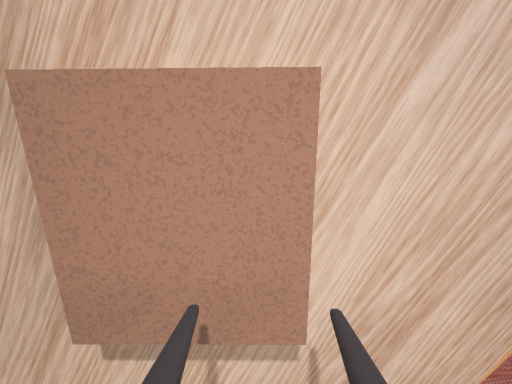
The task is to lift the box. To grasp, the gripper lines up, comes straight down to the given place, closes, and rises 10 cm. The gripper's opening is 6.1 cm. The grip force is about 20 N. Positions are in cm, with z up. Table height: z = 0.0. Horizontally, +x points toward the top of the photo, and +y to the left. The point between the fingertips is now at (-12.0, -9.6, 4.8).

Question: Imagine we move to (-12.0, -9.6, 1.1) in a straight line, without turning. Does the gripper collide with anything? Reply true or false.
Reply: true
